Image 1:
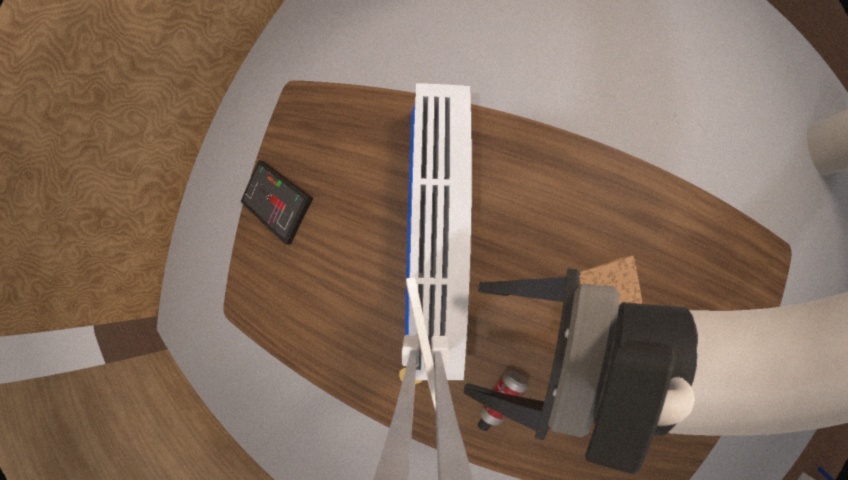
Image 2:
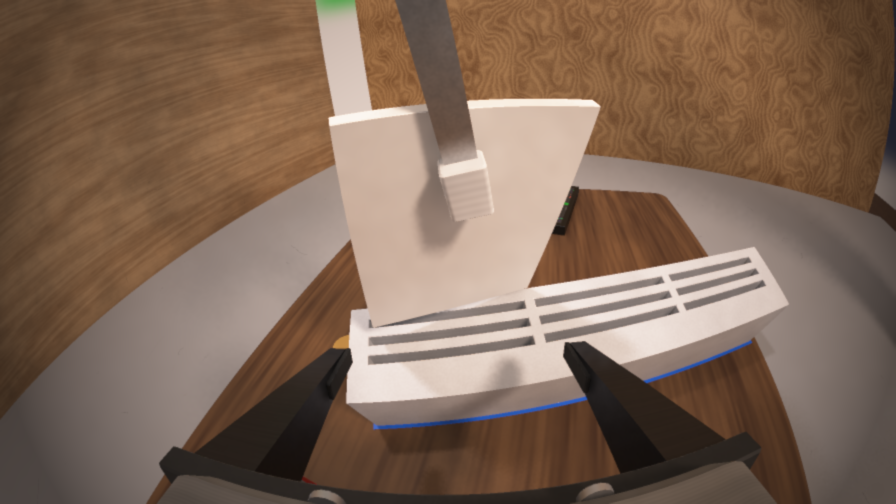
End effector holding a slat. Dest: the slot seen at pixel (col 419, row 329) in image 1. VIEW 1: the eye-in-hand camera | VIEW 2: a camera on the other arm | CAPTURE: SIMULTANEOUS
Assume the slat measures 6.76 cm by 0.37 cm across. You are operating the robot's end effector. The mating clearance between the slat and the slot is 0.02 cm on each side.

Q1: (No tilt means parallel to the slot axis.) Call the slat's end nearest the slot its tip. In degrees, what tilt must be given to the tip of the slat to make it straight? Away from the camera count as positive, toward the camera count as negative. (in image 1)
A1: -9°
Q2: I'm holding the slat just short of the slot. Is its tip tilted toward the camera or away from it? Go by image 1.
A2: Away from the camera.
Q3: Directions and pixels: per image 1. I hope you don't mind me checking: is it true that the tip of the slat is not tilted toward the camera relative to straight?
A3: Yes
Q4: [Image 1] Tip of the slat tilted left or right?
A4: Left
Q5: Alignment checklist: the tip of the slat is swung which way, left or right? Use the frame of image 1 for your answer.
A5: left
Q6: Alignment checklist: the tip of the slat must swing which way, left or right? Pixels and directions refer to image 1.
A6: right
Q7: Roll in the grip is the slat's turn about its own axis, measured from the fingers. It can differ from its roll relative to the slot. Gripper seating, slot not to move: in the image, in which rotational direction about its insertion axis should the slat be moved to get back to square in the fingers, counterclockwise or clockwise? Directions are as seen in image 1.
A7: Clockwise
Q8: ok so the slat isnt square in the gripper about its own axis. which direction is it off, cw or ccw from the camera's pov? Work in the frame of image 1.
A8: ccw
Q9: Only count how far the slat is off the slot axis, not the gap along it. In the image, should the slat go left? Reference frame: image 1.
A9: No
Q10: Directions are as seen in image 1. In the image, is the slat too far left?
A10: Yes
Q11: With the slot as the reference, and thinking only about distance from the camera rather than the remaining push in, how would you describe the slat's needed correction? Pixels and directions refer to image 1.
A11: Further from the camera
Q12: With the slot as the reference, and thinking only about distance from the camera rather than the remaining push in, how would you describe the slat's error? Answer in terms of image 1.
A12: Closer to the camera than the target
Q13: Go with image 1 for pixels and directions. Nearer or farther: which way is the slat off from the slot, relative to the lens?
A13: Nearer
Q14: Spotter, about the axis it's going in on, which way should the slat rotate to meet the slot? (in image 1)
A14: Clockwise
